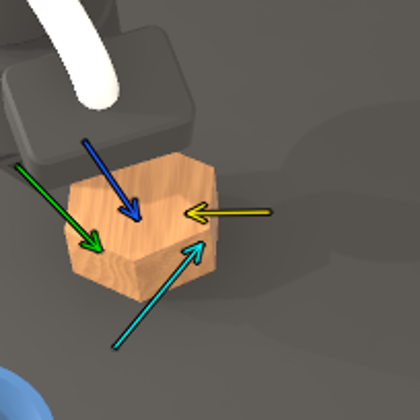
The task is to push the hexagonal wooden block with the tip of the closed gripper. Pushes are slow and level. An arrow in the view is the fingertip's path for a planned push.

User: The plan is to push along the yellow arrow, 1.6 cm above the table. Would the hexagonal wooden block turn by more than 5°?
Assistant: No.
